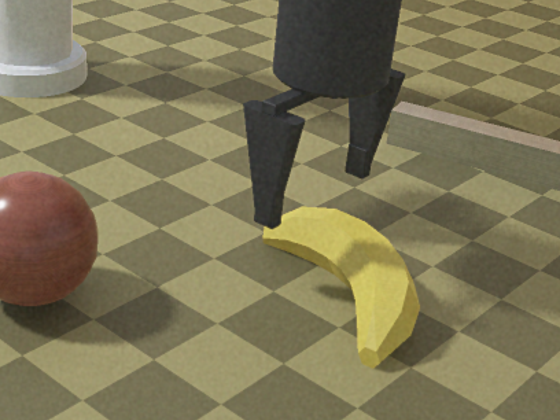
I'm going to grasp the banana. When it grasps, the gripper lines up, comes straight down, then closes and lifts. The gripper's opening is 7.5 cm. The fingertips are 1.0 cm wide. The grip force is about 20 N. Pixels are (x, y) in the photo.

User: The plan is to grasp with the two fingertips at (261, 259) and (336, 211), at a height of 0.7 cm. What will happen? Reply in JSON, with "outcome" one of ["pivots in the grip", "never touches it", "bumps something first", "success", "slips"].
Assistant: {"outcome": "success"}
